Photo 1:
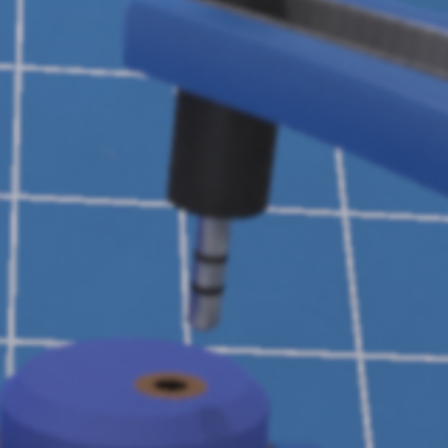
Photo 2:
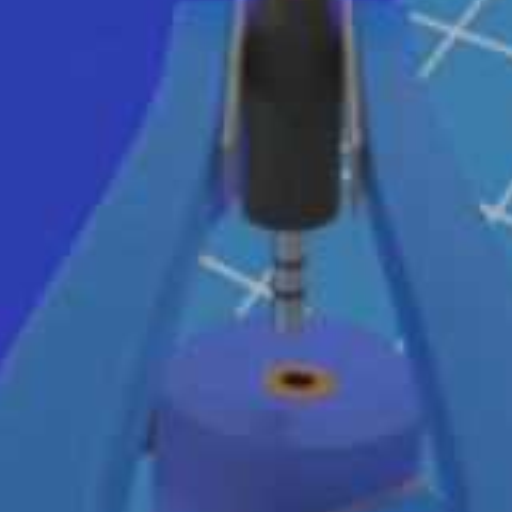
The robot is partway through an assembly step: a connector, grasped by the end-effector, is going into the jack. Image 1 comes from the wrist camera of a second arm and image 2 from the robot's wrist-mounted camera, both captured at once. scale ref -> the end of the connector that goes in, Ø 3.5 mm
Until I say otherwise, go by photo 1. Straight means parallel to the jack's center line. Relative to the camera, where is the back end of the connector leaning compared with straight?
Toward the camera

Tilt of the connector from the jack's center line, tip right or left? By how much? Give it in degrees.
3° left

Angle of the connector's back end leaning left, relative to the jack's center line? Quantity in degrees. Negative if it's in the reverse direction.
-3

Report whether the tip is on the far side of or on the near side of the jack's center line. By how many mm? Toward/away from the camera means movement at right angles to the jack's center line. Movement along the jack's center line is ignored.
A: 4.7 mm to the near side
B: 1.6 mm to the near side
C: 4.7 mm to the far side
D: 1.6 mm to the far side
A

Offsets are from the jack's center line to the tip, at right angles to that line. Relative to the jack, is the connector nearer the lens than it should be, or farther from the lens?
Nearer

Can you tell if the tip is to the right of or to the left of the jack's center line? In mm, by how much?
3.1 mm right

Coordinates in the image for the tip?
(202, 325)

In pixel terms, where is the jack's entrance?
(170, 385)

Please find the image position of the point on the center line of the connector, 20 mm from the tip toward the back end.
(223, 142)

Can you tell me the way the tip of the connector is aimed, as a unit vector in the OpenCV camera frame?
[-0.09, 0.89, 0.44]

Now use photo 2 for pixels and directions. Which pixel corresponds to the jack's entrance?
(298, 380)

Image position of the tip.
(288, 327)

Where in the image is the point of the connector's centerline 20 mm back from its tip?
(291, 153)

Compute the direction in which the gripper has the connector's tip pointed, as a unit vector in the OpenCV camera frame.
[-0.02, 0.95, 0.31]

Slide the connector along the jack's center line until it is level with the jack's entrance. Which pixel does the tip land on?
(282, 402)

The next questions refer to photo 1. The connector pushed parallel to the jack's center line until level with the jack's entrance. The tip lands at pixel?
(199, 402)

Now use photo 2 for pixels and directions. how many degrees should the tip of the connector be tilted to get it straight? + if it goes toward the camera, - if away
+8°

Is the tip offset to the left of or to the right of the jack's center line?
left
